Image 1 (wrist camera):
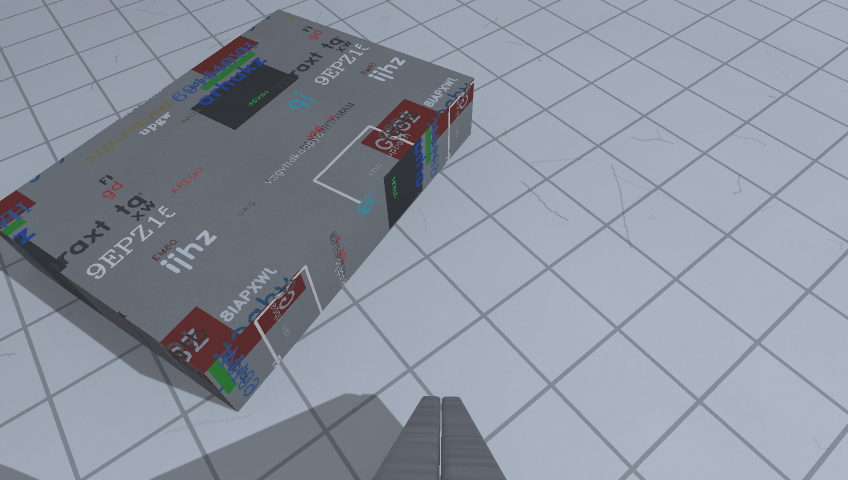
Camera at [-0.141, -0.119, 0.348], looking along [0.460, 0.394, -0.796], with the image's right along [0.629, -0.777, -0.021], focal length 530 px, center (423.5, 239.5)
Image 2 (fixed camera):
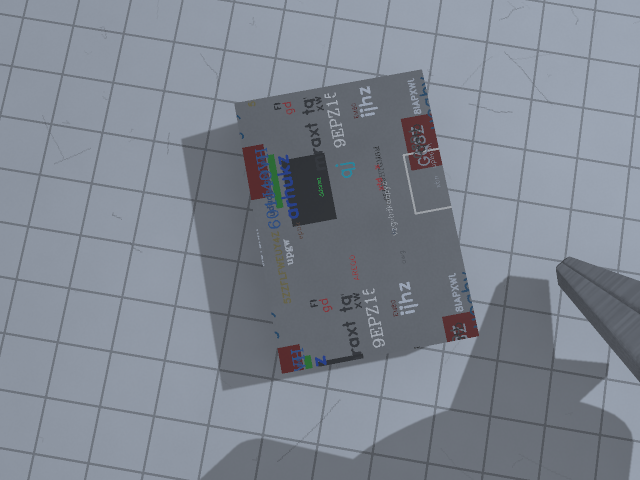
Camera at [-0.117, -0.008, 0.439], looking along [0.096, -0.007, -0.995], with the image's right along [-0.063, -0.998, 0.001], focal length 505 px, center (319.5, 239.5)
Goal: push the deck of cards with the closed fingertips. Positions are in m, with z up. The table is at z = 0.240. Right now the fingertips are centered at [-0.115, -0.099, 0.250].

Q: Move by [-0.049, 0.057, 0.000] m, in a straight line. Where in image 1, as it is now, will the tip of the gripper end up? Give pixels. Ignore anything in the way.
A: [29, 443]

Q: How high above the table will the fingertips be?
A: 0.010 m

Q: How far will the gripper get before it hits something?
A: All the way

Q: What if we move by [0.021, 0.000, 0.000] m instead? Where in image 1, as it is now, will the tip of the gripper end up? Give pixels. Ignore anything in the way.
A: [505, 341]
